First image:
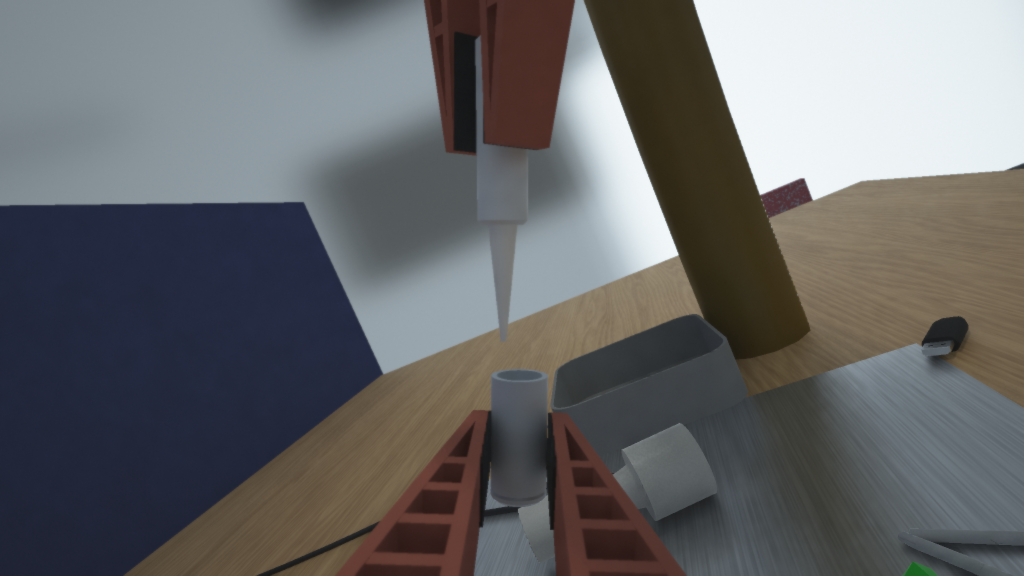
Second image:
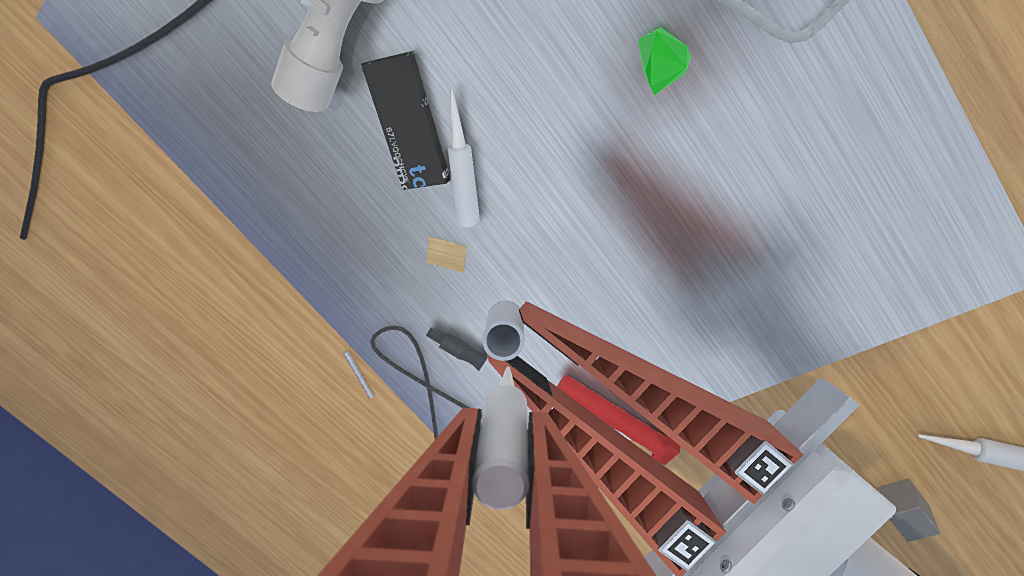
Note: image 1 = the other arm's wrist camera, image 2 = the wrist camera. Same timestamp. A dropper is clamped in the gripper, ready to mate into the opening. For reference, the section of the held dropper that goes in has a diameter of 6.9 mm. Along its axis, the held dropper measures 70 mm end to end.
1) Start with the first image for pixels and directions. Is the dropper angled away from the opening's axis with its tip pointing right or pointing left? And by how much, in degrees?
0.8 degrees right
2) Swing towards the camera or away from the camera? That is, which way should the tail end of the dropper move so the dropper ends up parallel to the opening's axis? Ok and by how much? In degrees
0.5 degrees away
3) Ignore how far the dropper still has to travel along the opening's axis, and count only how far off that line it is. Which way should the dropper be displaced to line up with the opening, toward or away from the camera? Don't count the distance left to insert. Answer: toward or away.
away
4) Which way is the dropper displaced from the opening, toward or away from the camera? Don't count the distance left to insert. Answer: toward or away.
toward
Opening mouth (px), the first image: (519, 375)
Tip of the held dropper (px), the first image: (503, 341)
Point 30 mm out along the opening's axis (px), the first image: (520, 254)
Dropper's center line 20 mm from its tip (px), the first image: (502, 256)
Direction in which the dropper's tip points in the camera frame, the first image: [0.00, 1.00, 0.09]
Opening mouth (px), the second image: (503, 340)
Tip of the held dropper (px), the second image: (508, 368)
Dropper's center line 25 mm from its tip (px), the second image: (506, 399)
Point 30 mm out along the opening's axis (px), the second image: (500, 370)
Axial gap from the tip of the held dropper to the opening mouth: 0.010 m
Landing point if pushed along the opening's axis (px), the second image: (508, 359)
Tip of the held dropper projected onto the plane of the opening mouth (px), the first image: (503, 380)
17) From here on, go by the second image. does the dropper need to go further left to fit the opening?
yes
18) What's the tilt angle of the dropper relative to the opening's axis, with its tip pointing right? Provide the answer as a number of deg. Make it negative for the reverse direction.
0.1
